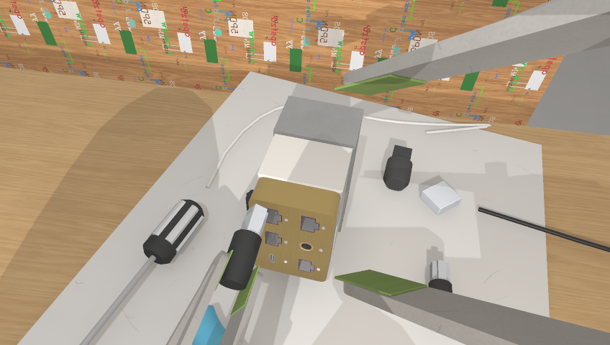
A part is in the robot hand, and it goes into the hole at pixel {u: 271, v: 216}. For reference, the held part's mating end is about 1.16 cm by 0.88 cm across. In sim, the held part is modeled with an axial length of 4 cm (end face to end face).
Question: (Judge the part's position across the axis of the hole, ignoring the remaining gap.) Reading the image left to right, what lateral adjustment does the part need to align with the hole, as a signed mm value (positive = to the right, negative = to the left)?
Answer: +8.1 mm
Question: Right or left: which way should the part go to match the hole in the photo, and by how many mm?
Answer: Right, 8.1 mm
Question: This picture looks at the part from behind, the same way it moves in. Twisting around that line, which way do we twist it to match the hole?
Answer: Counterclockwise.
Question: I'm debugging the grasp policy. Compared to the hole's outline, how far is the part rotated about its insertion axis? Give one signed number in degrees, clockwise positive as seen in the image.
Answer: 31°
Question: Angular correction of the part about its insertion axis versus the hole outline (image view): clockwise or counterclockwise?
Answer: counterclockwise
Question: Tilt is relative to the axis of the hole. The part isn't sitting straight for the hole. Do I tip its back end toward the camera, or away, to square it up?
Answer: Toward
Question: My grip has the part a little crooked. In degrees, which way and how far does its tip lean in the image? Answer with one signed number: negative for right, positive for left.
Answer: 3°
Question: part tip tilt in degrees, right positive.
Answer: -3
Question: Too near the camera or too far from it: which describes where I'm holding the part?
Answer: Too near the camera.
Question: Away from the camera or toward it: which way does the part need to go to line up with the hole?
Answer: away
